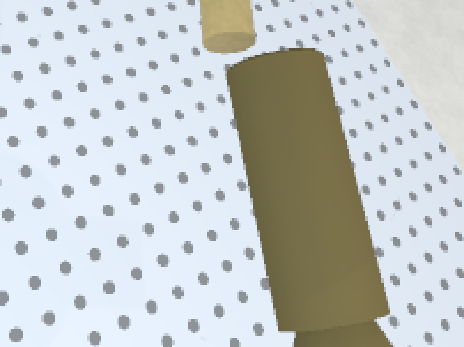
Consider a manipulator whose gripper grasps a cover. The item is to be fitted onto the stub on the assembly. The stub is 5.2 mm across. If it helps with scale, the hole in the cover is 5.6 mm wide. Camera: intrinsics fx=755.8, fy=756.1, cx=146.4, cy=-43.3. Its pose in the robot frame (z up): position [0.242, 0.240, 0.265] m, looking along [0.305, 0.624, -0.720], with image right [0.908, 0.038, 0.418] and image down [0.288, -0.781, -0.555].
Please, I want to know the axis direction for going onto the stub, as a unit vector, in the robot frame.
[-0.13, 0.99, 0.09]
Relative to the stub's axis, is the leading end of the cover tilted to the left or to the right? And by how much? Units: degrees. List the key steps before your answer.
Leading end at (273, 62)
20 mm back along its center line: (324, 279)
If it were straight, that would be at (302, 280)
The difference has a component of 22.8 px to the right
At about 11.66 px/mm, that's 22.8 / 11.66 = 2.0 mm
Its back end leans asin(2.0 / 20) = 6° that way, so its leading end points to the left
Answer: 6° left
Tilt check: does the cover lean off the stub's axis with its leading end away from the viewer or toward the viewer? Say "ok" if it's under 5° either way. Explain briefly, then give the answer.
If it were straight, the cover would be seen about 68° from end-on
It's seen about 77° from end-on
Its back end leans 77 - 68 = 9° away from the viewer, so its leading end points toward the viewer
Answer: Toward
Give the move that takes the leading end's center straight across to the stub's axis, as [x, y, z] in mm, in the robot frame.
[-4.5, -0.5, -0.7]
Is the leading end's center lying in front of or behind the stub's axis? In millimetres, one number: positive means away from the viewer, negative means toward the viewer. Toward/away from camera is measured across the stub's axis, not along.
2.0
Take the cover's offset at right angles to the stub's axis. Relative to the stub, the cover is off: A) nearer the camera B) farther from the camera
B
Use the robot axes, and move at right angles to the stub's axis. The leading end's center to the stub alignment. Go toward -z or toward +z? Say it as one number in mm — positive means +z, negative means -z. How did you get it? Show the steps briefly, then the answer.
Move to the right ≈ -4.1 mm, along [0.82, 0.05, 0.56]
Move away from the viewer ≈ -2.0 mm, along [0.55, 0.15, -0.82]
z: -4.1 × 0.56 + -2.0 × -0.82 = -0.7 mm
Answer: -0.7
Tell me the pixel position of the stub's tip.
(229, 42)
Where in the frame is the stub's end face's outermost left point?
(202, 45)
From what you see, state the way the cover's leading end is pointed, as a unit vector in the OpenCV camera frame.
[-0.16, -0.91, 0.38]
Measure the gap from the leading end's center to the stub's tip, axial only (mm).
1.7
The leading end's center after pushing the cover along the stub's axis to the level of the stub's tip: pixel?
(271, 46)
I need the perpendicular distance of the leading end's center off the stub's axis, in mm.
4.6
